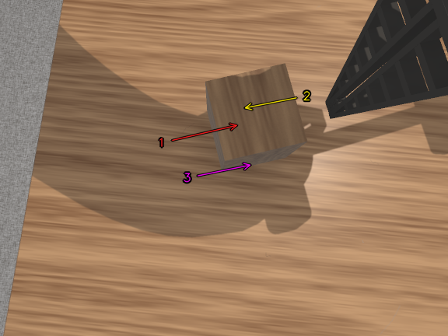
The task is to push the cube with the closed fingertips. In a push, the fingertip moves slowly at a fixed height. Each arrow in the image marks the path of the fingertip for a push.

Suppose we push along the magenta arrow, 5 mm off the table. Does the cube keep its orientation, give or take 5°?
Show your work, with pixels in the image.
The push goes from (197, 175) to (250, 165).
In the image, it goes mostly right.
The center of mass is at (250, 124). Projected to the push's height, it's at (246, 132).
The push's line passes below the center of mass.
Pushing right, below the center of mass, turns it counterclockwise.
Answer: No.
